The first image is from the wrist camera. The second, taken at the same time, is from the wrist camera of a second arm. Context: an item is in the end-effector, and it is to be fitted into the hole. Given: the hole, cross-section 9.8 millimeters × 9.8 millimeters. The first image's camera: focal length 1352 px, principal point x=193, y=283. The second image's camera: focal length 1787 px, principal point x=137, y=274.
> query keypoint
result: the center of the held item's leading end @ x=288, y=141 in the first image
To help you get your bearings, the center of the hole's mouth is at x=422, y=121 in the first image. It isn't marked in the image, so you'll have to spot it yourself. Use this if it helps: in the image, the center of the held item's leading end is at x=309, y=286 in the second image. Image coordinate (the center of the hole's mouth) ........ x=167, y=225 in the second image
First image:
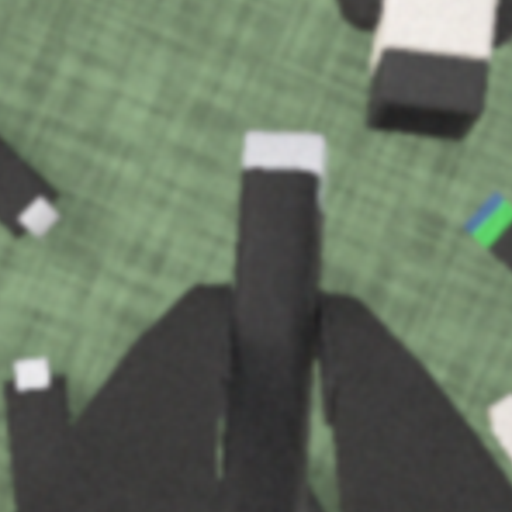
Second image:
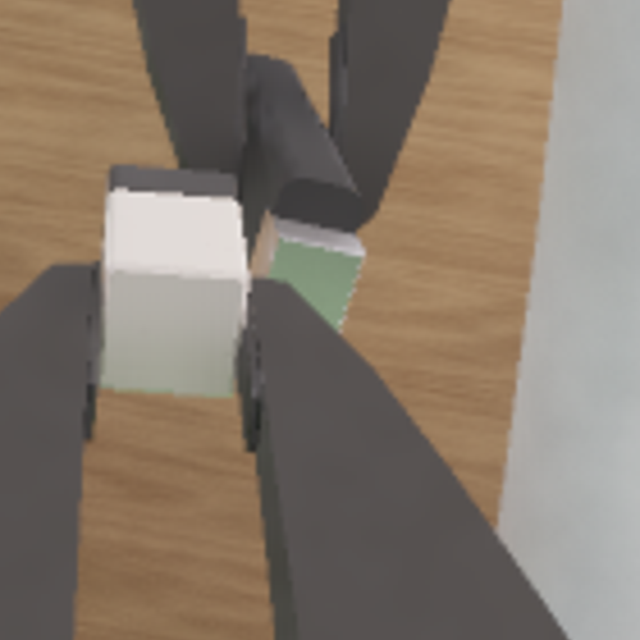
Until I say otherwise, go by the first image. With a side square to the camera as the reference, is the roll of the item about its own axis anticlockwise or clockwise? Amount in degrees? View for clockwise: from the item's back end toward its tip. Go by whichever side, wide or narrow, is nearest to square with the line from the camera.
6° anticlockwise

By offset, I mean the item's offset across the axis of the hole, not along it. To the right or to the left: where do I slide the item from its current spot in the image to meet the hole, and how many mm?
To the right, 16.3 mm

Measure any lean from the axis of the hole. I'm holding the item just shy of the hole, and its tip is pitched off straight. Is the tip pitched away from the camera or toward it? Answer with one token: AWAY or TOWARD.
TOWARD

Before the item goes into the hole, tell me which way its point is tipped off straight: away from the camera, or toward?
Toward

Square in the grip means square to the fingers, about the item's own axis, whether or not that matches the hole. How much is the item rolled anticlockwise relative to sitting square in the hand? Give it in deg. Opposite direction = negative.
+10

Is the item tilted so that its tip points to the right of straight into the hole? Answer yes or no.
no

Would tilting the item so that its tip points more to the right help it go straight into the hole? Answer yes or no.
yes

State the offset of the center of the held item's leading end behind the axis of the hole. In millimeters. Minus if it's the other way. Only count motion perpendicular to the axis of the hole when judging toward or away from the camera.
+5.4

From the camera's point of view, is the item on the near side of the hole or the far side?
The far side.

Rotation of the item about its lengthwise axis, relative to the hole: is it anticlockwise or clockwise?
anticlockwise
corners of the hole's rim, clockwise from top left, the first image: x=388, y=104, x=470, y=115, x=454, y=138, x=376, y=128
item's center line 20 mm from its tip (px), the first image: x=277, y=297
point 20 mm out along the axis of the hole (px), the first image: x=405, y=281
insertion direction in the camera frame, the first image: [0.13, -0.98, 0.18]
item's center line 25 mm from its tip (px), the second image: x=277, y=203
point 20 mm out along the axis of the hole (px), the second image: x=164, y=152
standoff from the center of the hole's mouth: 2.7 mm
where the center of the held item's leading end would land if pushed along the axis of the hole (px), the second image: x=311, y=298
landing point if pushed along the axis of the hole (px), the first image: x=290, y=121

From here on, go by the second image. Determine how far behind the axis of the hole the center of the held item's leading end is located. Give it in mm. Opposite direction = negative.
+10.2

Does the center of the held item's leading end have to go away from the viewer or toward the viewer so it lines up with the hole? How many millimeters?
10.2 mm toward
